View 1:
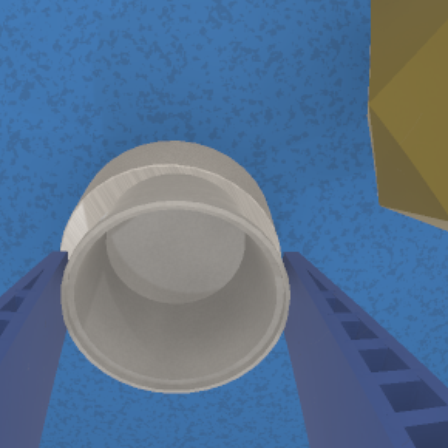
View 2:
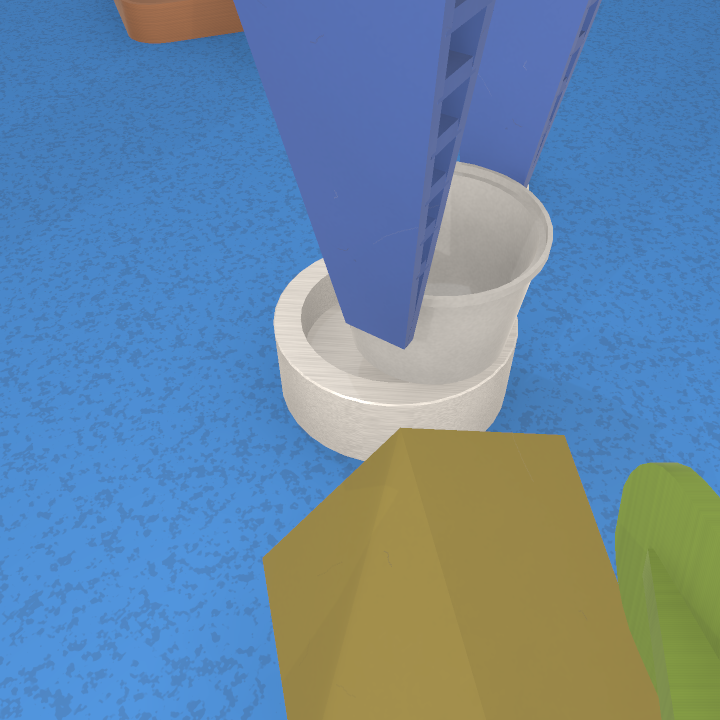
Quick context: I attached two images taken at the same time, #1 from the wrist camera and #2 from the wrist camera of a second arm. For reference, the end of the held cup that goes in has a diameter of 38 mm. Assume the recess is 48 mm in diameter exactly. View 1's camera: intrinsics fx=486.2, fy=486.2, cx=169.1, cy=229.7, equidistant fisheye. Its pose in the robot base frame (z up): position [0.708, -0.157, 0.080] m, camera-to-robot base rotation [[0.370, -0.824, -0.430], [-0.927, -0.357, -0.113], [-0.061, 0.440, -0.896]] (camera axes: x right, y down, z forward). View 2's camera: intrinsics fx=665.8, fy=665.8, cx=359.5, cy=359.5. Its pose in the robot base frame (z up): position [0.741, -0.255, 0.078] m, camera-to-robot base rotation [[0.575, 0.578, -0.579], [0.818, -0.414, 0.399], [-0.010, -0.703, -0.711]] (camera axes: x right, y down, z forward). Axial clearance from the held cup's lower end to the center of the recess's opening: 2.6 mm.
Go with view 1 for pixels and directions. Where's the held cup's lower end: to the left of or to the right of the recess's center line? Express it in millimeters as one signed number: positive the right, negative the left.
0.8

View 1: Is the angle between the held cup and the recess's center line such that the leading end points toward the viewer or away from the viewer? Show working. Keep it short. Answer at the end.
If it were straight, the held cup would be seen about 28° from end-on
It's seen about 26° from end-on
Its tail end leans 28 - 26 = 2° toward the viewer, so its leading end points away from the viewer
Answer: Away

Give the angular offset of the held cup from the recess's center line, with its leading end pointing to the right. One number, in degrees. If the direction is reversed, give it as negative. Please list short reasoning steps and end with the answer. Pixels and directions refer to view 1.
Leading end at (175, 243)
30 mm back along its center line: (175, 308)
If it were straight, that would be at (168, 311)
The difference has a component of 6.6 px to the right
At about 4.87 px/mm, that's 6.6 / 4.87 = 1.4 mm
Its tail end leans asin(1.4 / 30) = 3° that way, so its leading end points to the left
Answer: -3

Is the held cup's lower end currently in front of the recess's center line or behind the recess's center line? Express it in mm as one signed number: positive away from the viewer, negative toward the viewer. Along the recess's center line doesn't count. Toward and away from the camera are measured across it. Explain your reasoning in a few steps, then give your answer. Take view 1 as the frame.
View 1: leading end at (175, 243), recess at (169, 272)
View 2: leading end at (428, 324), recess at (395, 313)
Let g be the gap along the axis, d the offset away from view 1's camera, and s the offset to the right in view 1
s ≈ 0.8 mm
In view 1 it looks -7.7 mm out along the axis: 0.52 g + 0.85 d = -7.7
In view 2 it looks -2.5 mm out along the axis: 0.75 g + 0.38 d - 0.54 s = -2.5
Solving: g = 2.7 mm, d = -10.7 mm
Answer: -10.7
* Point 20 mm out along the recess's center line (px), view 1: (164, 315)
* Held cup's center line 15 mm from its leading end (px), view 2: (432, 278)
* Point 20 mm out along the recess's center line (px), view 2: (397, 248)
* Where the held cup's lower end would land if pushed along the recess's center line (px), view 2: (427, 332)
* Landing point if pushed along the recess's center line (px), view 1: (176, 238)
